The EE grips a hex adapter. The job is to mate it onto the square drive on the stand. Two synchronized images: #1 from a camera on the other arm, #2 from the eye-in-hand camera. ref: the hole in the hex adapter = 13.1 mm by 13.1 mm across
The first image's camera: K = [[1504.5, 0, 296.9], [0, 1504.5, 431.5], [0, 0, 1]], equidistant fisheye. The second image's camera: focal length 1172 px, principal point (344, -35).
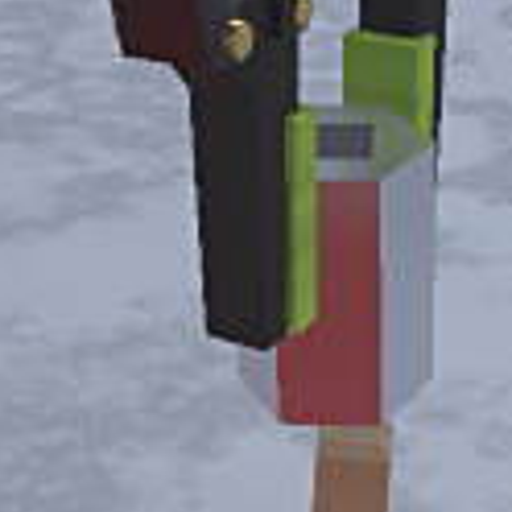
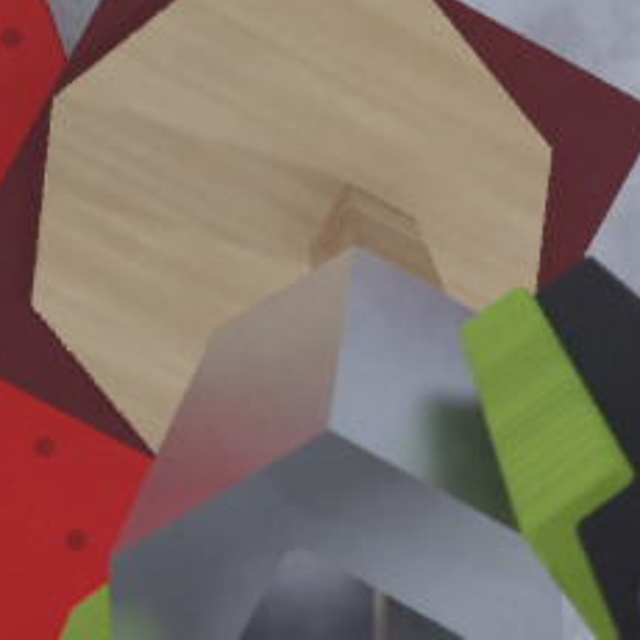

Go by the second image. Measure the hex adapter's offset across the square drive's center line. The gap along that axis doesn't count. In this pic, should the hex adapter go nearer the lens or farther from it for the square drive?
Farther
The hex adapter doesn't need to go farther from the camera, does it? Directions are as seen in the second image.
Yes, it does.
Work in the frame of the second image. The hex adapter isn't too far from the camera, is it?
No, it isn't.
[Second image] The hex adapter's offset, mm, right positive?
-3.9 mm
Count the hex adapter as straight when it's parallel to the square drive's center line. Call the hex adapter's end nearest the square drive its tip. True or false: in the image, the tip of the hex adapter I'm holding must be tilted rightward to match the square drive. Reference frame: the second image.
False
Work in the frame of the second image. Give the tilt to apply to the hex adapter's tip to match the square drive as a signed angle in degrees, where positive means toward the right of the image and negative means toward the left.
-5°
